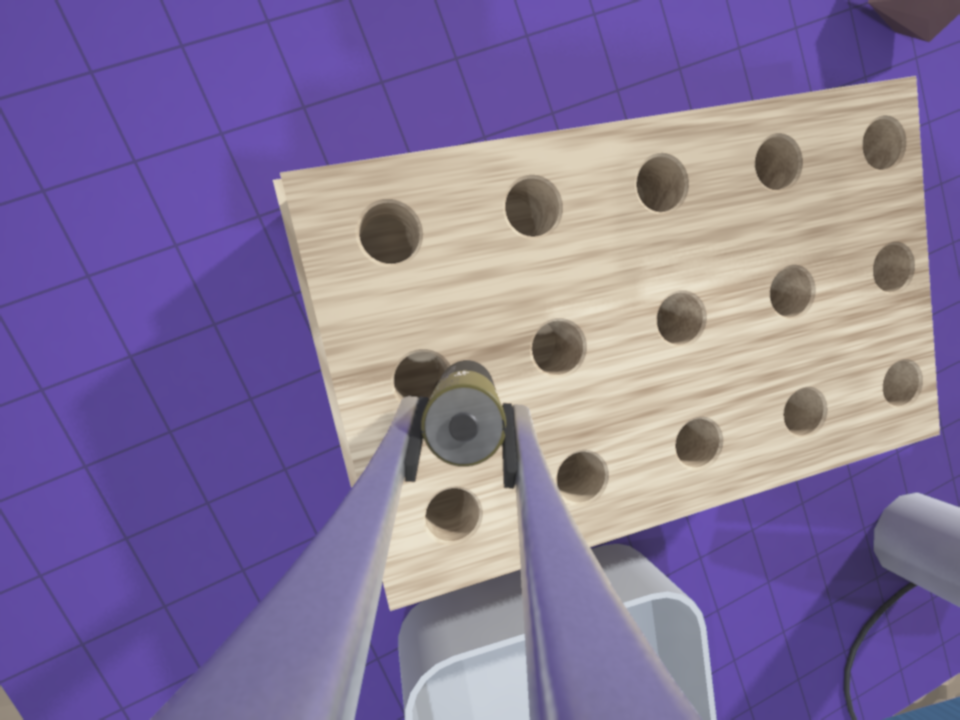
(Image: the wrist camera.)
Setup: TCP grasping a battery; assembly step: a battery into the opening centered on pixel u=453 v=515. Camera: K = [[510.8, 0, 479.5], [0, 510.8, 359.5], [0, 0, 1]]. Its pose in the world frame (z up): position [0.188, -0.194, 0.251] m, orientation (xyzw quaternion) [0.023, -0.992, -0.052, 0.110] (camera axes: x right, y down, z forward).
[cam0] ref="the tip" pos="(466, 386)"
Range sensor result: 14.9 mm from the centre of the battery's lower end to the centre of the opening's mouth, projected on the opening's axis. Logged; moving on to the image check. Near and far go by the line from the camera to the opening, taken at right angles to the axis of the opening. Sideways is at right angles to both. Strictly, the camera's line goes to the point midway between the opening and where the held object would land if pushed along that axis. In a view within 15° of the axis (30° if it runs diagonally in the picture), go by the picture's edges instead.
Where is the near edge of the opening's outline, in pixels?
(439, 493)
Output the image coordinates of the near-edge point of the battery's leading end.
(453, 363)
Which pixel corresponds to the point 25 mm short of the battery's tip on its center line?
(465, 401)
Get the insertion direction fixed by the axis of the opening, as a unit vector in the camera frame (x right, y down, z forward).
[-0.22, -0.11, 0.97]
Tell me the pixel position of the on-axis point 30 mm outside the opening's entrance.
(473, 565)
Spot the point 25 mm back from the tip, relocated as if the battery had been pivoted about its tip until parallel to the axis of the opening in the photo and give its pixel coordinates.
(488, 404)
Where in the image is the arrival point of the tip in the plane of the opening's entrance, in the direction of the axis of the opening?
(457, 378)
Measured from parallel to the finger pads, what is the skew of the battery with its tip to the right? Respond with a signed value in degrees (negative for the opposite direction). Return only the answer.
0
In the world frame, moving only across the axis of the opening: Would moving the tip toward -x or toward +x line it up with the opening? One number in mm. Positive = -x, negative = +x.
1.1
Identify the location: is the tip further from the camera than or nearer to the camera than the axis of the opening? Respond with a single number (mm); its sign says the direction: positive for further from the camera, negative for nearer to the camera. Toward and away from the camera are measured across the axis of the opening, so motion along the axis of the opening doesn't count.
-35.5
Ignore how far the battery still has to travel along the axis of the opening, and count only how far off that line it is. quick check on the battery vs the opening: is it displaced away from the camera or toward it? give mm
toward the camera, 35.5 mm
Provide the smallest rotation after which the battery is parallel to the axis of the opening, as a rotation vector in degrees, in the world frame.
[-1, -12, 0]
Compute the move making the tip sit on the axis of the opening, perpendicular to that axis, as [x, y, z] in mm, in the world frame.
[-1.1, 41.8, 0.0]
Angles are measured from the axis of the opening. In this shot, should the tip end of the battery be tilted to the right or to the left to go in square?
It should be tilted to the left.
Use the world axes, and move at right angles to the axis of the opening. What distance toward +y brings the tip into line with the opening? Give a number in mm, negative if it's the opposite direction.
41.8
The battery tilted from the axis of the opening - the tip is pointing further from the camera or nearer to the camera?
further
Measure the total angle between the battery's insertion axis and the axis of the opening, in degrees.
12
